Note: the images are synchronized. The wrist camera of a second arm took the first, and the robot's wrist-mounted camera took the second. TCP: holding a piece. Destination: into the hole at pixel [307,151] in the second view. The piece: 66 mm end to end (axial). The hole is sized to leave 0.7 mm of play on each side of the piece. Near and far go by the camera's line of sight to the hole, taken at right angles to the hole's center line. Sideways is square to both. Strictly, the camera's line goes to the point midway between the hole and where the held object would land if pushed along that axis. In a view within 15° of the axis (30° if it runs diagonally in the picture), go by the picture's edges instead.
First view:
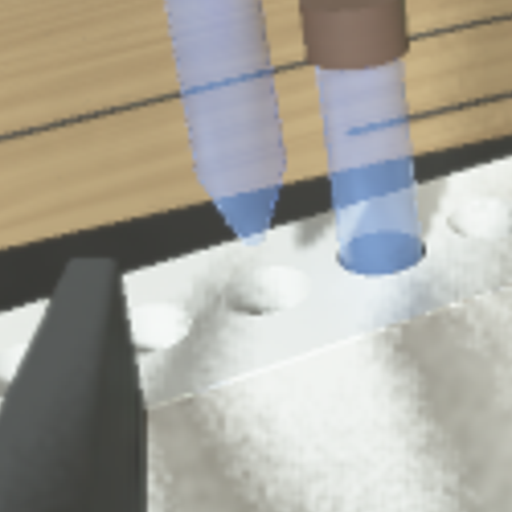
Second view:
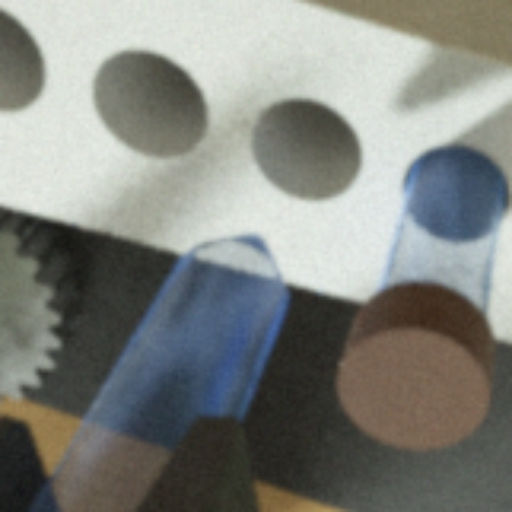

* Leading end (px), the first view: [253, 241]
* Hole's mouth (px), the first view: [266, 290]
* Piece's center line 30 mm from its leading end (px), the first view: [214, 6]
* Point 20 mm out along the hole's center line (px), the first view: [242, 151]
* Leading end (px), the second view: [254, 243]
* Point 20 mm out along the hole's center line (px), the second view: [264, 242]
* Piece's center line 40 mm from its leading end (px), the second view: [133, 487]
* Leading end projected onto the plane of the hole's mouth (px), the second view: [277, 195]
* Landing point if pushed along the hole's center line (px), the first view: [266, 316]
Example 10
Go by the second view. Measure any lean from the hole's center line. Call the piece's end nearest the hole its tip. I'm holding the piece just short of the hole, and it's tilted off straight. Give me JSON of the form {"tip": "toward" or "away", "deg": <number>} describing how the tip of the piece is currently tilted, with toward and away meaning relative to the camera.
{"tip": "away", "deg": 3}
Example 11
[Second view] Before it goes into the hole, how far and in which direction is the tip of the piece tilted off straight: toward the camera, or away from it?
3° away from the camera
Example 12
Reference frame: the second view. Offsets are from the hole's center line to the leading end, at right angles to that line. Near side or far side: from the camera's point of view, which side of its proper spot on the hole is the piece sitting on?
Far side
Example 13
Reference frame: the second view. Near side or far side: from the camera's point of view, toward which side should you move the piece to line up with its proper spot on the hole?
Near side
